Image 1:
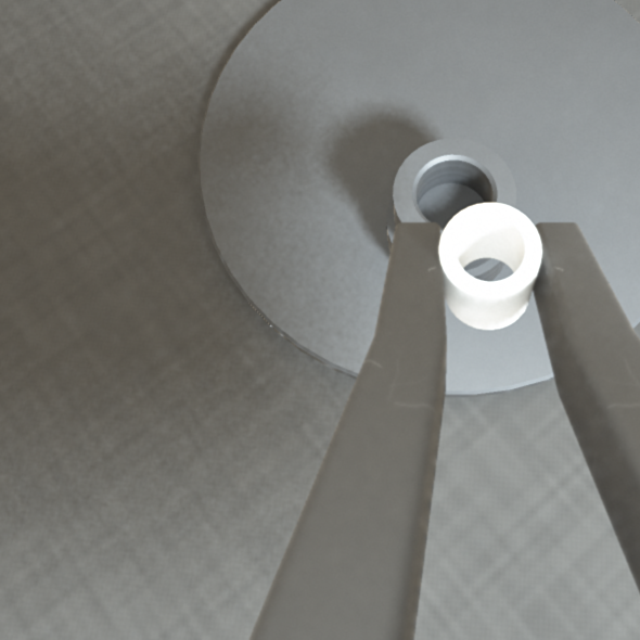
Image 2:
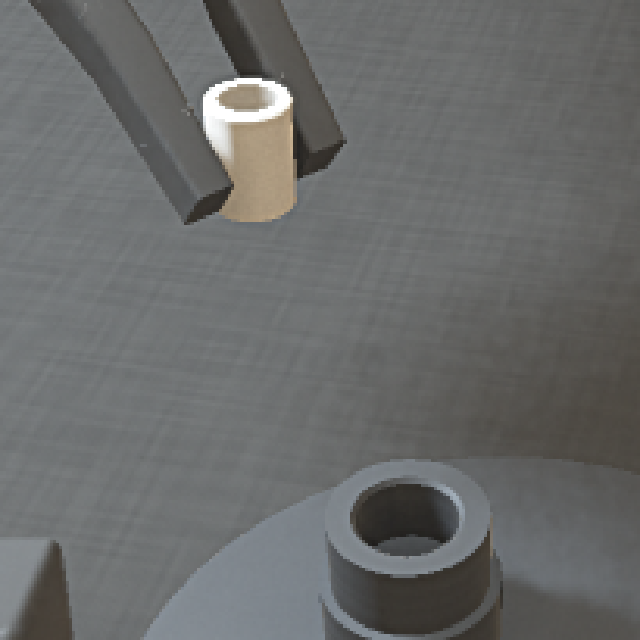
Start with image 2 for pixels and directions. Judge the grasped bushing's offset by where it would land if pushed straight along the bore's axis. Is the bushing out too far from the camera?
Yes

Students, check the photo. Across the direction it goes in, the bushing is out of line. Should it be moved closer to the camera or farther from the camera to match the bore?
Closer

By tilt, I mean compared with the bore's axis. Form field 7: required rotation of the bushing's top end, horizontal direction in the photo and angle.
Left, 3°

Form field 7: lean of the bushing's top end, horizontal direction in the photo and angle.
Right, 3°

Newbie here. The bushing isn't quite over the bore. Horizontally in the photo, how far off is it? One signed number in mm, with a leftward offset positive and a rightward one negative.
+20.8 mm

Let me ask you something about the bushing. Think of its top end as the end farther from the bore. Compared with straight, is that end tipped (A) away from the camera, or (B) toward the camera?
A
